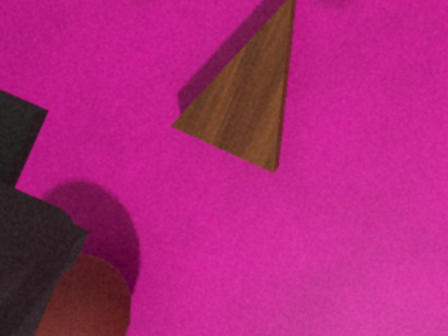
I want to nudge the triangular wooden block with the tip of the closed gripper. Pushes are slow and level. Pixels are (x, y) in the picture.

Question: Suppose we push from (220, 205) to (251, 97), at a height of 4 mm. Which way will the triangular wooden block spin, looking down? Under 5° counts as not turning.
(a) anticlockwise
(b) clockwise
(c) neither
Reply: c
